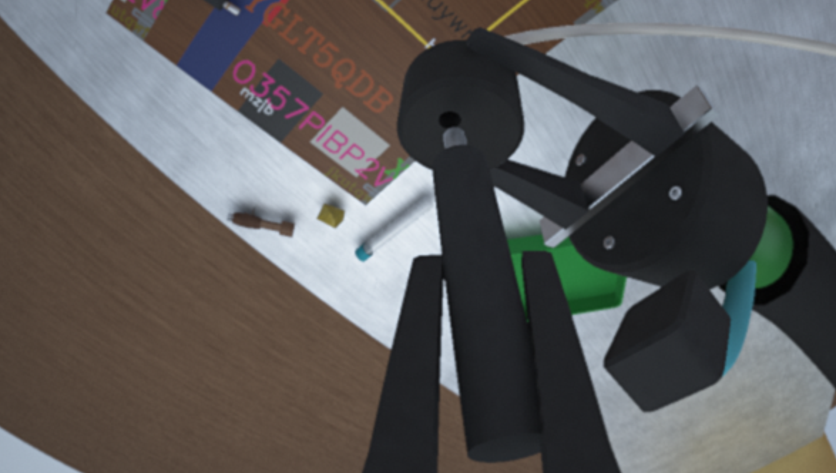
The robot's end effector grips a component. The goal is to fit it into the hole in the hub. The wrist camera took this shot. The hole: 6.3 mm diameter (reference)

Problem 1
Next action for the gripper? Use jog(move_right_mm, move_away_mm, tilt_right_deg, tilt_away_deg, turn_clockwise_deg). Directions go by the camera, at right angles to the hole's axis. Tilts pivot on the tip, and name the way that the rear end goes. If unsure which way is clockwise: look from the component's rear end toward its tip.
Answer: jog(-1.3, 1.4, -6, 6, 0)
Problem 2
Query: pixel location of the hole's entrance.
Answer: (449, 120)
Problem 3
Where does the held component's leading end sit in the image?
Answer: (454, 135)
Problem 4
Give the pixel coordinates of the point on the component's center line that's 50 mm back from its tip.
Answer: (482, 291)
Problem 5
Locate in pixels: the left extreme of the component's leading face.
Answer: (443, 136)
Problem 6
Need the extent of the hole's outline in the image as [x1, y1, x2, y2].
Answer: [438, 111, 461, 129]
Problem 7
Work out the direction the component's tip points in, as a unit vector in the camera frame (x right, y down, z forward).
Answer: [-0.14, -0.76, 0.63]
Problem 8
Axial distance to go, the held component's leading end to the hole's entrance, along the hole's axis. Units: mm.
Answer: 8.4 mm
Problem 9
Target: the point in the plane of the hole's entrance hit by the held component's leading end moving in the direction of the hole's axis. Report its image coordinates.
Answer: (454, 116)
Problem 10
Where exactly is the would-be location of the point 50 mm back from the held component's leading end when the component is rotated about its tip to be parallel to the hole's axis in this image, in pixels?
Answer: (452, 307)
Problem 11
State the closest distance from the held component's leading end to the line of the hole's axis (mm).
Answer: 1.9 mm
